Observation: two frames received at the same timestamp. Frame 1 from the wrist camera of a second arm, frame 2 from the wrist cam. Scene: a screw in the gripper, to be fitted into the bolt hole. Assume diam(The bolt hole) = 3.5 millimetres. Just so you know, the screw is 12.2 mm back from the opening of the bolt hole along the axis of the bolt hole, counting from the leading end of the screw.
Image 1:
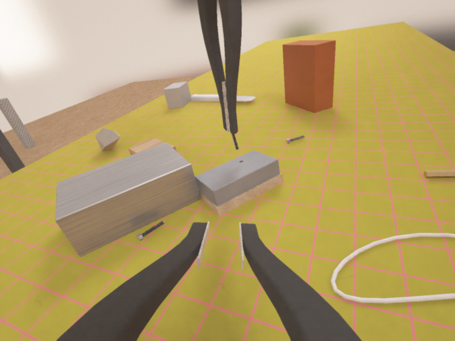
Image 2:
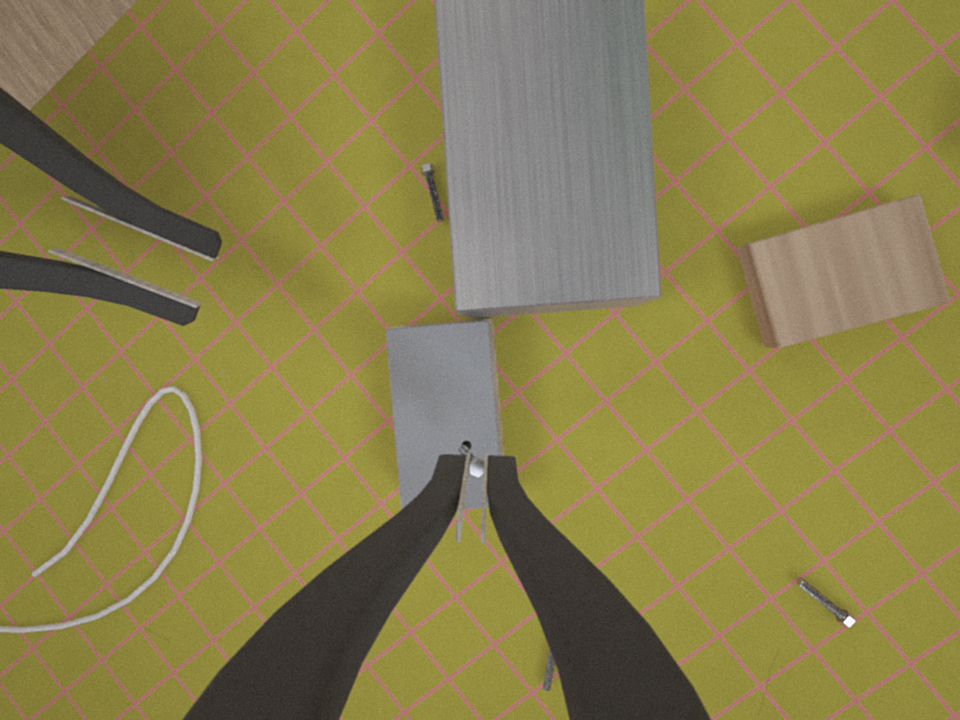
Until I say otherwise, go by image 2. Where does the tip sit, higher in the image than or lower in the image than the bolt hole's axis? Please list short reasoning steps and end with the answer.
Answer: Tip at (462, 449), bolt hole at (466, 445)
Gap along the axis ≈ 12.2 mm
Pushed straight in, it lands at (465, 441)
Its miss has a component of 3.7 px up in the image
Scale that way ≈ 2.96 px/mm
Offset = 3.7 / 2.96 = 1.2 mm
Answer: Higher
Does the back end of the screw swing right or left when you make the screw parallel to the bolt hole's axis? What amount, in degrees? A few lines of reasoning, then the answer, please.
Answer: Tip at (462, 449)
20 mm back along its center line: (476, 467)
If it were straight, that would be at (458, 466)
The difference has a component of 18.4 px right
At about 3.72 px/mm, that's 18.4 / 3.72 = 4.9 mm
Its back end leans asin(4.9 / 20) = 14° that way, so its tip points left
Answer: Left, 14 degrees
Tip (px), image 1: (237, 149)
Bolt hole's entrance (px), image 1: (241, 161)
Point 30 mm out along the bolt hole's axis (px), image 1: (234, 129)
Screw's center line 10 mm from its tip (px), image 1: (234, 138)
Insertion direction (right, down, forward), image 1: [0.21, 0.87, 0.44]
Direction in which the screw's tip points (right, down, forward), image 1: [0.29, 0.93, 0.21]
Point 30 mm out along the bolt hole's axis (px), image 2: (460, 468)
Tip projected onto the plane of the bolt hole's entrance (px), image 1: (240, 162)
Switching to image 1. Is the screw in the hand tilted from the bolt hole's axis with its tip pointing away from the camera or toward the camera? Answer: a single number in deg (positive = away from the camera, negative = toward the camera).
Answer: -14
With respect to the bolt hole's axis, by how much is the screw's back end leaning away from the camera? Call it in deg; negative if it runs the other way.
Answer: 14
